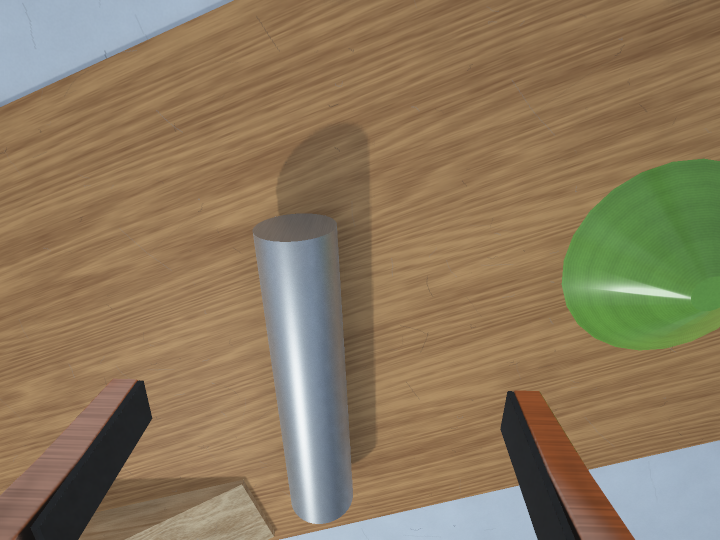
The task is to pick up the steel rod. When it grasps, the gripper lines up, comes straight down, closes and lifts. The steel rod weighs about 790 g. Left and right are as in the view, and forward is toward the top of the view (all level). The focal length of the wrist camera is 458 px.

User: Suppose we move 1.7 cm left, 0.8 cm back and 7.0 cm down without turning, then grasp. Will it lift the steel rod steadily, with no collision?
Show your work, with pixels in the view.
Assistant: Open fingertips: (190, 294) and (411, 299)
Their height above the table: 1.4 cm
Way in: clear.
The fingers overlap it by 1.6 cm from their tips.
Width at the pads: 3.0 cm
Once gripped, the pads press on it head-on.
Weight: about 790 g
Center of mass: (310, 381), 4.0 cm horizontally from the middle of where it's gripped
That's more twist than the pads can resist.
Answer: No

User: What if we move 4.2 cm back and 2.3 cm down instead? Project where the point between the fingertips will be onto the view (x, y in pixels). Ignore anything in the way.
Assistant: (335, 456)

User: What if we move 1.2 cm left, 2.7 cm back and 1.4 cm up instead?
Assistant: (271, 529)

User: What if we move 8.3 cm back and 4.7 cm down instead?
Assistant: (342, 483)

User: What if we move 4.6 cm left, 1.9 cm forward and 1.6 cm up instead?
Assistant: (80, 379)
